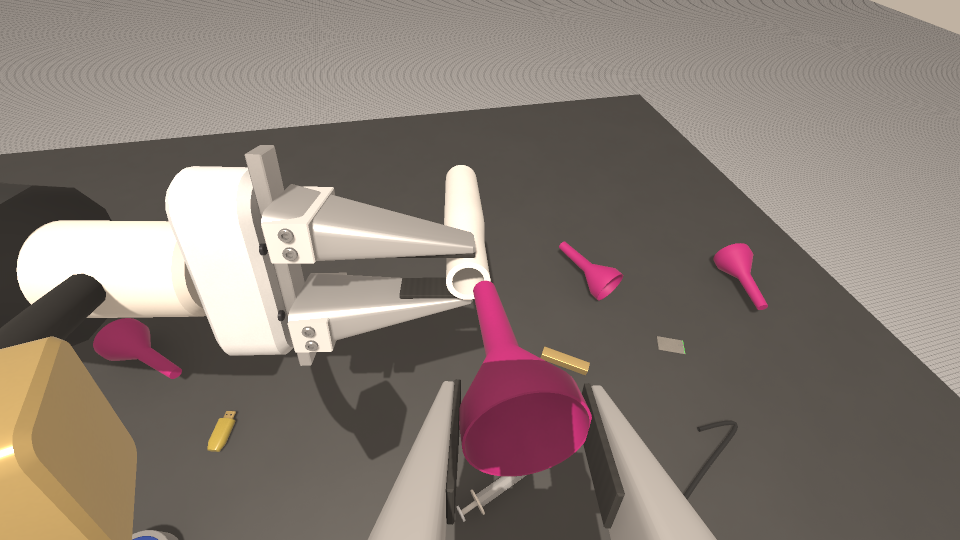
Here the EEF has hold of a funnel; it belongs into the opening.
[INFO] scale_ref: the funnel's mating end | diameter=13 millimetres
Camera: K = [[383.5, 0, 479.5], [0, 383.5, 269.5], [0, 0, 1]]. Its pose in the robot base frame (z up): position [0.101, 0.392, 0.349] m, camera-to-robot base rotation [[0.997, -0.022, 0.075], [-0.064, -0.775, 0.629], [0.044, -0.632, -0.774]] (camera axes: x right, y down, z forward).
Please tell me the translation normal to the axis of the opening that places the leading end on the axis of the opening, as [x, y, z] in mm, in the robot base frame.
[-7.4, 1.6, 4.1]

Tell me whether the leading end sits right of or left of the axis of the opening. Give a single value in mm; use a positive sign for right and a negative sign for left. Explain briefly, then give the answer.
Leading end at [484, 290], opening at [468, 281]
Gap along the axis ≈ 0.6 mm
Pushed straight in, it lands at [484, 289]
Its miss has a component of 15.0 px right
Scale that way ≈ 2.18 px/mm
Offset = 15.0 / 2.18 = 6.9 mm
So: +6.9

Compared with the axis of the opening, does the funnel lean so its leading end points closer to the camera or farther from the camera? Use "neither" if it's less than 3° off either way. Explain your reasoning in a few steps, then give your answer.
Leading end at [484, 290]
50 mm back along its center line: [507, 369]
If it were straight, that would be at [494, 370]
The difference has a component of 1.3 px farther from the camera
At about 2.04 px/mm, that's 1.3 / 2.04 = 0.6 mm
Its tail end leans asin(0.6 / 50) = 1° that way, so its leading end points closer to the camera
So: neither

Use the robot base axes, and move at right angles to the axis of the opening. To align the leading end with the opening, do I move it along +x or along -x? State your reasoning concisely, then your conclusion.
Move right ≈ -6.9 mm, along [1.00, 0.02, 0.10]
Move farther from the camera ≈ -5.1 mm, along [0.10, -0.34, -0.94]
x: -6.9 × 1.0 + -5.1 × 0.1 = -7.4 mm
So: -x

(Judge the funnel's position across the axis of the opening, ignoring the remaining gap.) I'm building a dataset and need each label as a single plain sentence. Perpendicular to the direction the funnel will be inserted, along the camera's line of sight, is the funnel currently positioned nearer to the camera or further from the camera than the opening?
It is positioned further from the camera.

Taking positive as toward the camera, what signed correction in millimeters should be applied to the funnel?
+5.1 mm

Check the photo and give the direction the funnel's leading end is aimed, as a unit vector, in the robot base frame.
[-0.08, 0.94, -0.33]
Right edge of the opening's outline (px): [484, 279]
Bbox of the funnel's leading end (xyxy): [473, 280, 495, 299]
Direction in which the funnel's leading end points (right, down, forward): [-0.16, -0.51, 0.84]
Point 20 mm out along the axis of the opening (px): [470, 307]
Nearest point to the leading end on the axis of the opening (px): [468, 282]
